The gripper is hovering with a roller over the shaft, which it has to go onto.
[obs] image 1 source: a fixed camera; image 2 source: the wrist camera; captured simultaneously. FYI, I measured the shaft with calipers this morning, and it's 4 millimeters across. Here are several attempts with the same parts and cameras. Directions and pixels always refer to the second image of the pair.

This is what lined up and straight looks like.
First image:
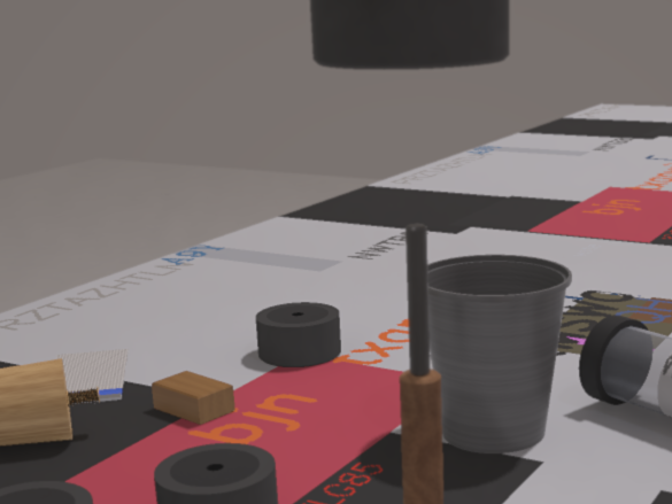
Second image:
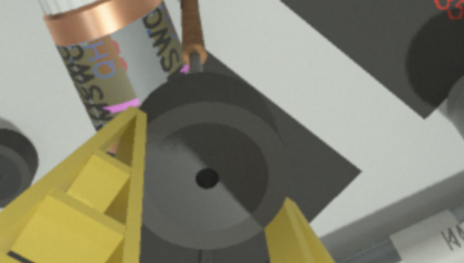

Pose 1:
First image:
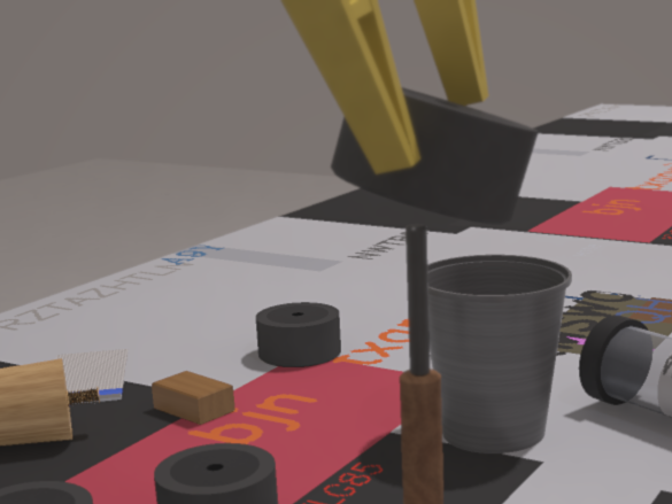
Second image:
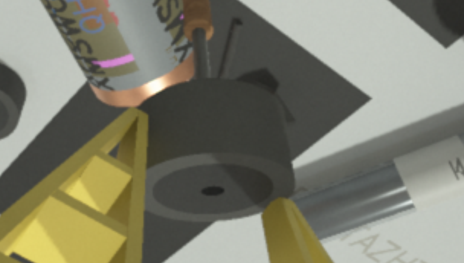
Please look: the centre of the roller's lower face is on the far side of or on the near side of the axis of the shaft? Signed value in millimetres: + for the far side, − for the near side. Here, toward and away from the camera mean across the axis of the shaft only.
1.1
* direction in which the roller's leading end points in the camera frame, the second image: [-0.02, -0.78, 0.63]

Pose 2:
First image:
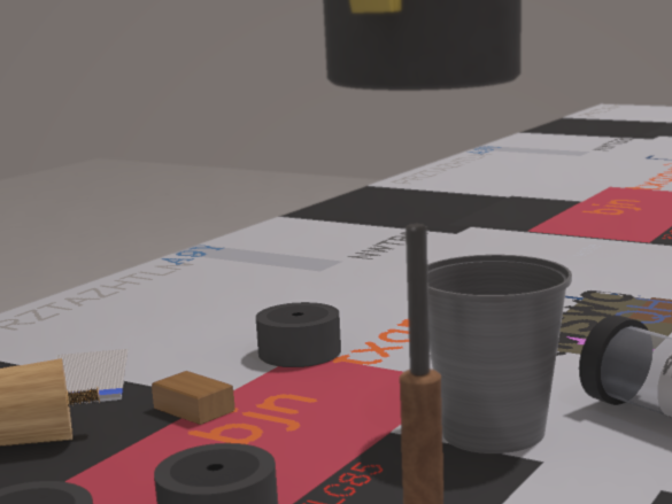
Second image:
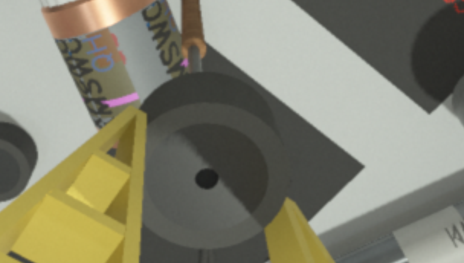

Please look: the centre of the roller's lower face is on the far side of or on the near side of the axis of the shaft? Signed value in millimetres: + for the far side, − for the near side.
2.5
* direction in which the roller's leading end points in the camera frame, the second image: [0.02, -0.30, 0.95]

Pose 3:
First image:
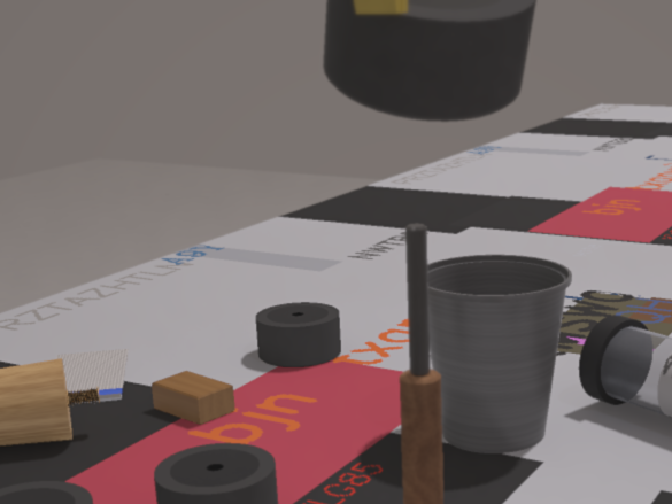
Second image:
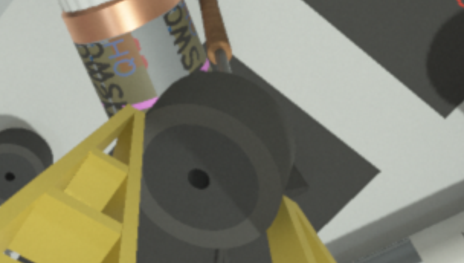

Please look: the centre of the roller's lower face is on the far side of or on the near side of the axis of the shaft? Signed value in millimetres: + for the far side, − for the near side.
0.3
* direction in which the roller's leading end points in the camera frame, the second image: [0.35, -0.33, 0.88]

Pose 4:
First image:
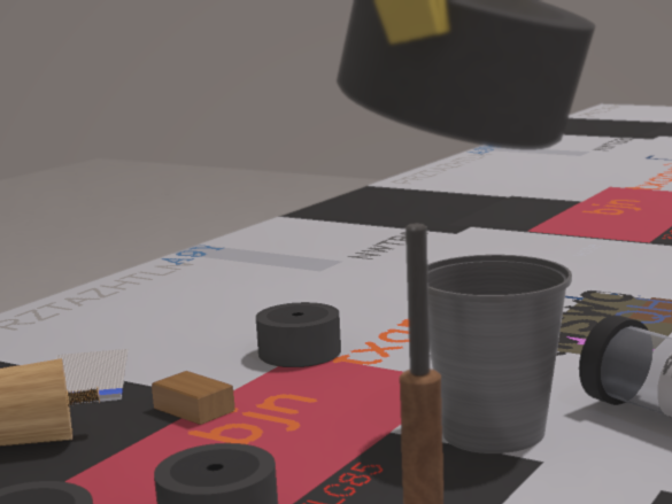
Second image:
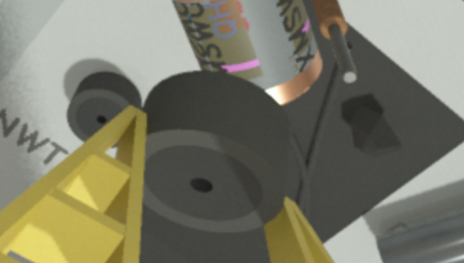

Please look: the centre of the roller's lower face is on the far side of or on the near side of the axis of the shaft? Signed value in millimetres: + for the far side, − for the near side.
-6.9
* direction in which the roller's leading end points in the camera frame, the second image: [0.23, -0.63, 0.74]

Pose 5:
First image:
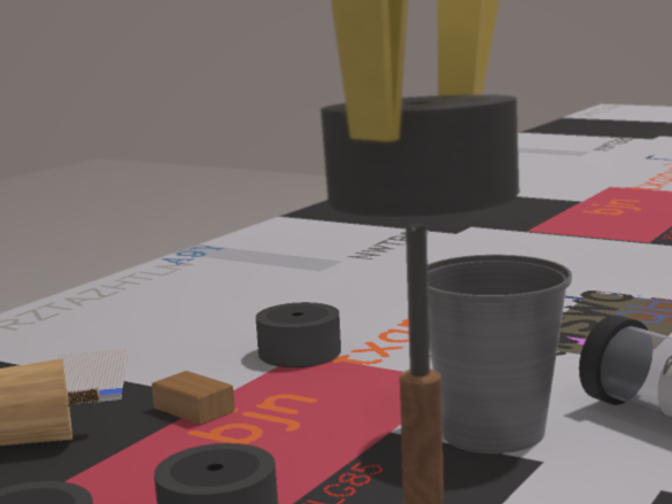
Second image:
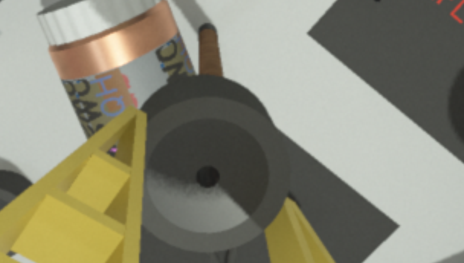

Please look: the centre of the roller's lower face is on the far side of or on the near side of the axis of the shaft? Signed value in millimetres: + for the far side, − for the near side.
0.8
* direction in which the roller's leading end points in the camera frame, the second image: [-0.02, -0.20, 0.98]
